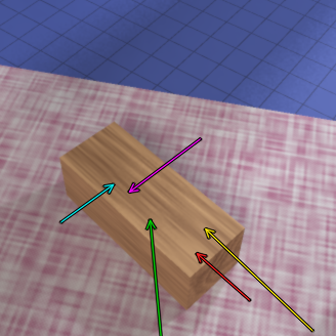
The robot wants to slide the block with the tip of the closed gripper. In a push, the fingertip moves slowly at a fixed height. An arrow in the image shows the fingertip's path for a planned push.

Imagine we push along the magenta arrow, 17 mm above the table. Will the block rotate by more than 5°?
Yes
